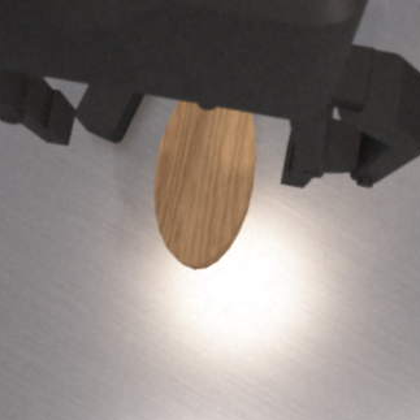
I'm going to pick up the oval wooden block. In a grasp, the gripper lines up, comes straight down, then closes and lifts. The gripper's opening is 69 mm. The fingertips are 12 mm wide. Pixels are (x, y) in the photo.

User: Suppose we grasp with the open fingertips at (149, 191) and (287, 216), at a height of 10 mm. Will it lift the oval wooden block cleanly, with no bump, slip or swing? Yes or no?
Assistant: Yes
